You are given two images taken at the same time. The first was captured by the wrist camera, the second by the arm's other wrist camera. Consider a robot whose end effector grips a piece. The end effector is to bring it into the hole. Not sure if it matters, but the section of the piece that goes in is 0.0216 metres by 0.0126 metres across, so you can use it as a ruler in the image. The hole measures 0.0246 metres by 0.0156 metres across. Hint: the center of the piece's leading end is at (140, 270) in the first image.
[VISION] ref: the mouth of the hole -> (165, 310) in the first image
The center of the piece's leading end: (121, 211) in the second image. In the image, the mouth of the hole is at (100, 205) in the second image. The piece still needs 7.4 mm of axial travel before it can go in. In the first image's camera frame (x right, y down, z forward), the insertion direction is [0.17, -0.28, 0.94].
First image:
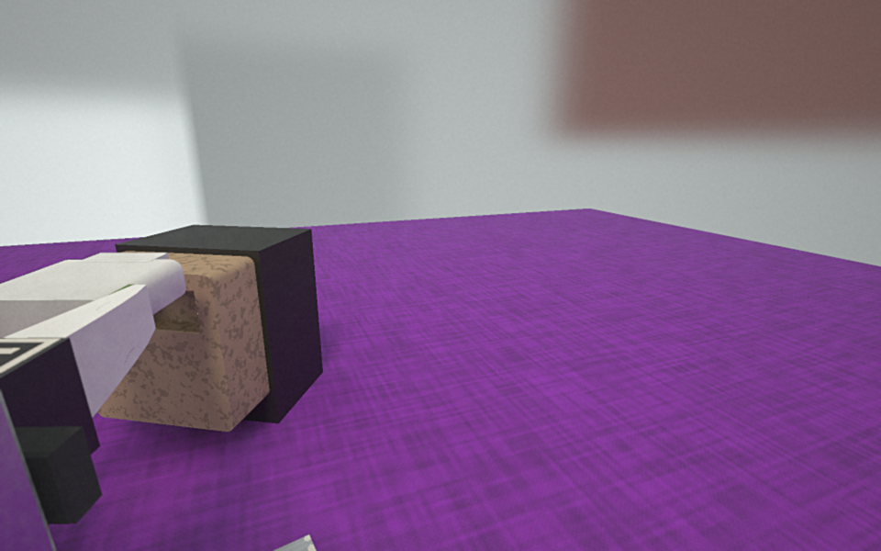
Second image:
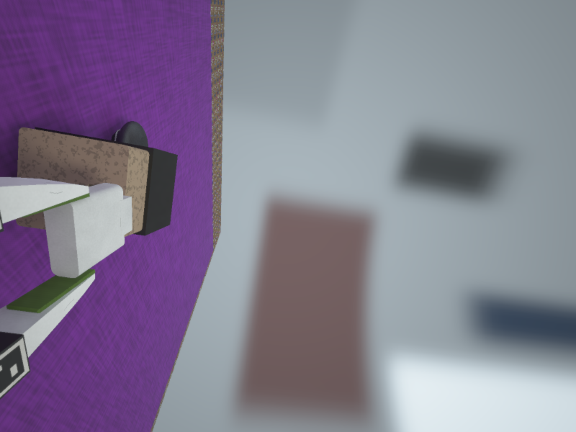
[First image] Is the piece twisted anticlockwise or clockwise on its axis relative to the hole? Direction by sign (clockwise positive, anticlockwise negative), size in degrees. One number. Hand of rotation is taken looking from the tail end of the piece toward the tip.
0.0
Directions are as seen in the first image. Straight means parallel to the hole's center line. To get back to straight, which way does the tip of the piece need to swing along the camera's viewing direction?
Toward the camera
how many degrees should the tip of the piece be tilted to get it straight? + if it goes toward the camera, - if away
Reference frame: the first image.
+9.2°
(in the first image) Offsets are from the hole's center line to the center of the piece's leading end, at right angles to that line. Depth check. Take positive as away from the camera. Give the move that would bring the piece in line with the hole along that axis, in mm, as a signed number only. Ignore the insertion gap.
+6.4
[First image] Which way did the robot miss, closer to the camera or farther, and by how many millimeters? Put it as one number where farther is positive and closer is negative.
-6.4 mm
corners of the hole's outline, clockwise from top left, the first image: (131, 287), (193, 291), (199, 333), (139, 328)
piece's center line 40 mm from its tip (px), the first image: (40, 319)
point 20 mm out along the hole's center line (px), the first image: (118, 332)
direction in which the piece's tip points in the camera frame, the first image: [-0.02, -0.31, 0.95]
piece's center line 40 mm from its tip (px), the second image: (66, 237)
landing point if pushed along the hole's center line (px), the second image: (128, 210)
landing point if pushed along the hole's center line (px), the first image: (157, 264)
